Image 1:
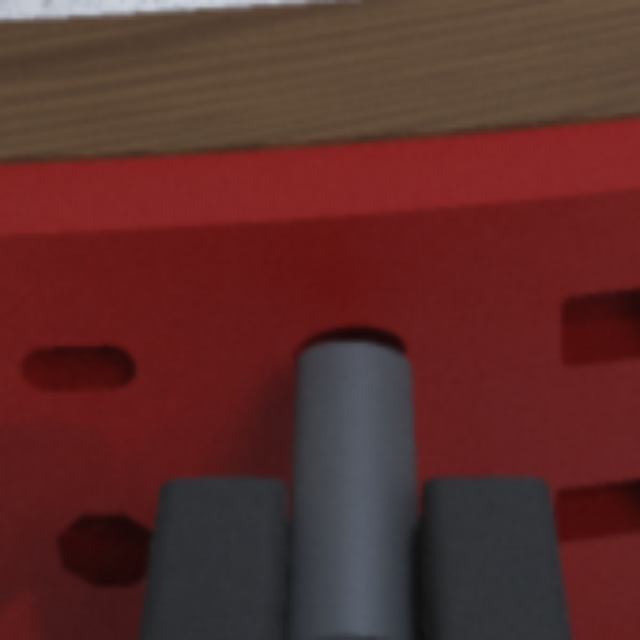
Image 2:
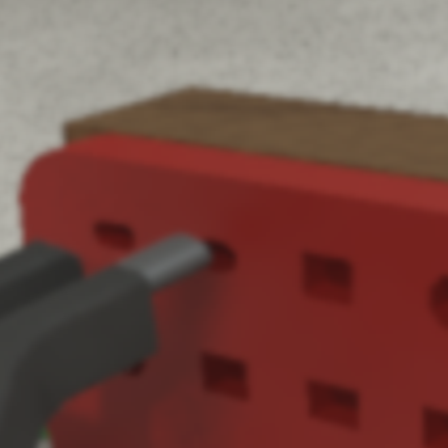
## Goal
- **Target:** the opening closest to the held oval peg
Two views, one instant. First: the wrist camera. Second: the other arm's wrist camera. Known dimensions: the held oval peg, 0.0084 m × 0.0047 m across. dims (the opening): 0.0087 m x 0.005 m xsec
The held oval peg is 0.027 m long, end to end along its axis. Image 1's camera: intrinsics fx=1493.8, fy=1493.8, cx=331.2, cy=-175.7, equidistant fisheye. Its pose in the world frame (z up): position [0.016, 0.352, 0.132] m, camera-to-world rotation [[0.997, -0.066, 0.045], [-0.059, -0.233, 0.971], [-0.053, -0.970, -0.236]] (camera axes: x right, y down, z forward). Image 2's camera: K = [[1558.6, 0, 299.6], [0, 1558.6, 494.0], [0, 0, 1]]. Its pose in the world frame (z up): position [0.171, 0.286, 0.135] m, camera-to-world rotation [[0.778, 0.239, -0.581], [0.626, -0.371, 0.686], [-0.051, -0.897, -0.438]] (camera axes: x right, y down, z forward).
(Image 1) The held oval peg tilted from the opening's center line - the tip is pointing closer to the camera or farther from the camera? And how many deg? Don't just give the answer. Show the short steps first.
If it were straight, the held oval peg would be seen about 35° from end-on
It's seen about 41° from end-on
Its back end leans 41 - 35 = 6° farther from the camera, so its tip points closer to the camera
Answer: Closer, 6°
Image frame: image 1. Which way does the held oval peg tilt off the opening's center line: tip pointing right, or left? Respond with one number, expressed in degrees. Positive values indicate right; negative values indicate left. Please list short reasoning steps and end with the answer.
Tip at [354, 366]
20 mm back along its center line: [354, 568]
If it were straight, that would be at [377, 543]
The difference has a component of 26.2 px left
At about 16.22 px/mm, that's 26.2 / 16.22 = 1.6 mm
Its back end leans asin(1.6 / 20) = 5° that way, so its tip points right
Answer: 5
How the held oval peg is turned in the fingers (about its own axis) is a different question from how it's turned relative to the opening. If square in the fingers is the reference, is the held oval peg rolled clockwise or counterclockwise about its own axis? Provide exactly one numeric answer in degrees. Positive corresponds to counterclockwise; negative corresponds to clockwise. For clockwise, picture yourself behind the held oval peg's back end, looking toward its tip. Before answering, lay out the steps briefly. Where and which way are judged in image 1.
Across its tip, its midline runs from [297, 362] to [410, 370]
Square in the fingers, that would run from [297, 366] to [410, 366]
So it's rolled about 6° clockwise
Answer: -6
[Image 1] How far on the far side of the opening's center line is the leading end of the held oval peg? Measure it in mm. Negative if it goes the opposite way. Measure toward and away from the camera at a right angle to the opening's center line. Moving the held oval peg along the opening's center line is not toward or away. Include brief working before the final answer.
Image 1: tip at [354, 366], opening at [349, 353]
Image 2: tip at [190, 250], opening at [215, 256]
Let g be the gap along the axis, d the offset away from image 1's camera, and s the offset to the right in image 1
s ≈ 0.2 mm
In image 1 it looks 1.0 mm out along the axis: 0.56 g + 0.83 d = 1.0
In image 2 it looks -2.0 mm across the axis (down is positive): 0.93 d + 0.36 s = -2.0
Solving: g = 5.1 mm, d = -2.2 mm
Answer: -2.2
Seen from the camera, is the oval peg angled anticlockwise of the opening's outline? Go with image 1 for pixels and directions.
No
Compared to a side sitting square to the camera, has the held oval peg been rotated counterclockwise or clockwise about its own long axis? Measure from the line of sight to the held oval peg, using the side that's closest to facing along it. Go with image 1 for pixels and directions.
Clockwise
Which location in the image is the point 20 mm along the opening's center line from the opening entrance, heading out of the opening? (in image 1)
[371, 518]
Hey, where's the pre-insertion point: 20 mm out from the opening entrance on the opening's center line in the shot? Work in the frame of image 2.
[119, 294]
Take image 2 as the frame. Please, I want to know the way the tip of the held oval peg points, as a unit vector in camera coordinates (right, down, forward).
[0.67, -0.45, 0.59]
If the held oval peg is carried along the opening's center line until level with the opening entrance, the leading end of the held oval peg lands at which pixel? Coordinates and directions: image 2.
[214, 241]
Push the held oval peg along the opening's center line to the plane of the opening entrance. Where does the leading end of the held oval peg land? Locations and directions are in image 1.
[349, 329]
